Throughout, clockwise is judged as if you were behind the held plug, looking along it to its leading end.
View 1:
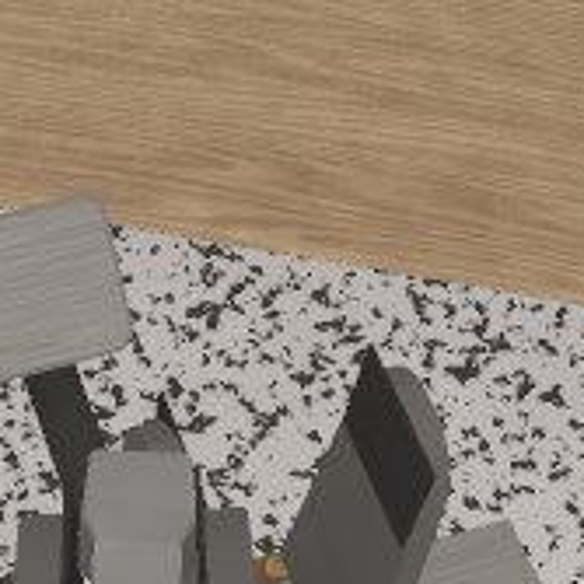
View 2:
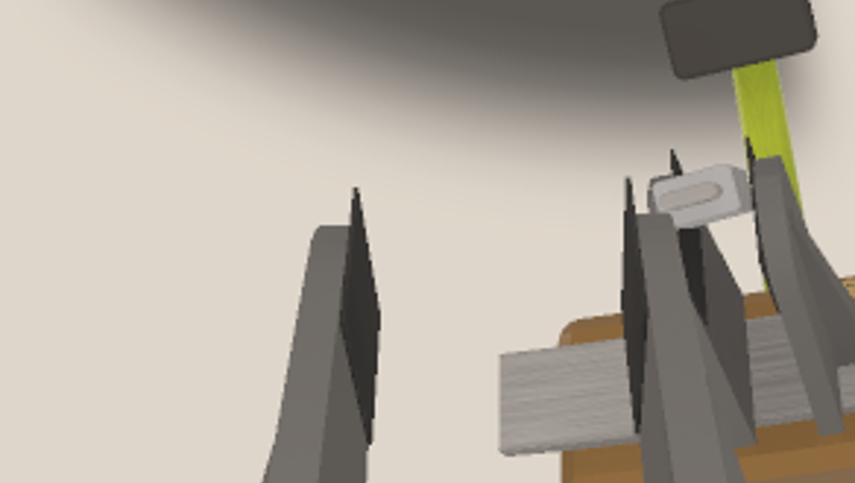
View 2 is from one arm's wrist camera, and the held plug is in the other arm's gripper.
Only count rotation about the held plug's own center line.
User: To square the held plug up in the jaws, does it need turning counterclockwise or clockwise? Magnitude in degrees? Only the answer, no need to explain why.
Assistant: counterclockwise, 6°
